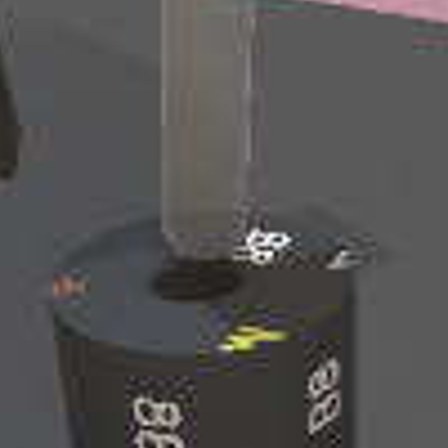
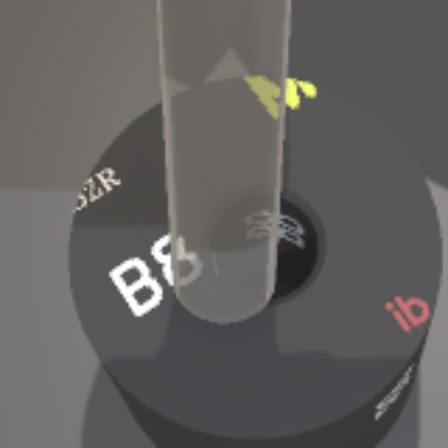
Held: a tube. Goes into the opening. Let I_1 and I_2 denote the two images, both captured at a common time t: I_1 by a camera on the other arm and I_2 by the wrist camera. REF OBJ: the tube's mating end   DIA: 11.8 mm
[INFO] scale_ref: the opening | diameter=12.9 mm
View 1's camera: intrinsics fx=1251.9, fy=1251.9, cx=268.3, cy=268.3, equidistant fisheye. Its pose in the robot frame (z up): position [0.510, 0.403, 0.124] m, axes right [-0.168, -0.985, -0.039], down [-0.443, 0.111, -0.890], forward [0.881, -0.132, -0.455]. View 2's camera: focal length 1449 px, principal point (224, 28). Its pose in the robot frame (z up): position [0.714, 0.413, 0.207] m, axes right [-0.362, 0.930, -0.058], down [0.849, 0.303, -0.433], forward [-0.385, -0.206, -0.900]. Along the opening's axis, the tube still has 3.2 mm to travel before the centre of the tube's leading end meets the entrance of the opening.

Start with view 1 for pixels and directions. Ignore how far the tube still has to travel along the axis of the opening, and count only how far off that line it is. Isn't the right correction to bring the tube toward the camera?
Yes
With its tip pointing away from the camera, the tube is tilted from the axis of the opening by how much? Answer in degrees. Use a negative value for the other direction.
14
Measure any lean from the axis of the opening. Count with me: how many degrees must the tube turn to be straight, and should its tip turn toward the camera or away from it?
14 degrees, toward the camera.
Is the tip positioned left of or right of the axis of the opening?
right
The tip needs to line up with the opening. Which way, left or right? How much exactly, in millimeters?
left, 1.7 mm
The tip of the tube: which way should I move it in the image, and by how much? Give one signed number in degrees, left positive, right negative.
-3°
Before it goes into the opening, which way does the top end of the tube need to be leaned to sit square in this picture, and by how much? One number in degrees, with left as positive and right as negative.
3°
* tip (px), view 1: (204, 236)
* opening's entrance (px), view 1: (196, 277)
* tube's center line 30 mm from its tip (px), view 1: (206, 60)
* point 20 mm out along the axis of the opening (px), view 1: (186, 147)
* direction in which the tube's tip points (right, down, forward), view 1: [-0.04, 0.76, 0.65]
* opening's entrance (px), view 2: (263, 244)
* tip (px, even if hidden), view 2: (224, 280)
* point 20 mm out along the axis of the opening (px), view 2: (256, 188)
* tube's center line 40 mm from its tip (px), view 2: (224, 65)
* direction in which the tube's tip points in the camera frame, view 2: [0.00, 0.64, 0.77]
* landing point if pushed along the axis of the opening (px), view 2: (225, 288)
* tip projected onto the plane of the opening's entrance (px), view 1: (206, 256)
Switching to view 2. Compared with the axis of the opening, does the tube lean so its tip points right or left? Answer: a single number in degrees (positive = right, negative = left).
-5
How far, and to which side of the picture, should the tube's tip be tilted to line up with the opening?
5° to the right
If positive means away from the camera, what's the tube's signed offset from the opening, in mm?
-4.5 mm
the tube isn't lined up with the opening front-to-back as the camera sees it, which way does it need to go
back, away from the camera
